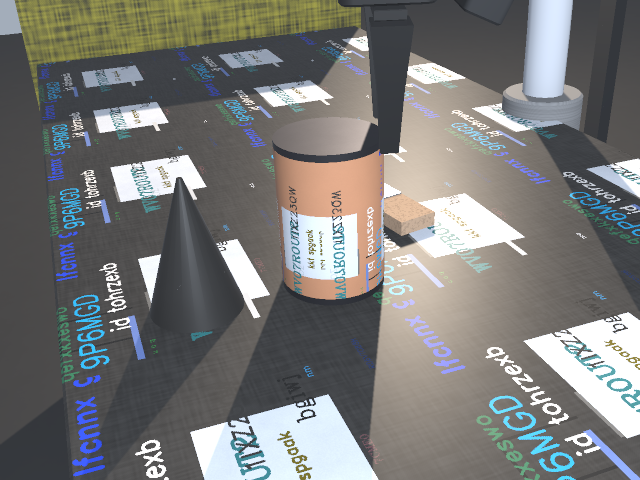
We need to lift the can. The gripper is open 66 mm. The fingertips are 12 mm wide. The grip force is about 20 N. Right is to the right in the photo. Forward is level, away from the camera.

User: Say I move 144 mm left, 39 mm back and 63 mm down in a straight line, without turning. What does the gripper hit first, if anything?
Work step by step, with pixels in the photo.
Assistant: Path of the gripper's tip: (384, 134) to (169, 254)
Height above the table: 110 mm to 47 mm
After 10 mm, a finger hits the can at (360, 119).
Answer: The can
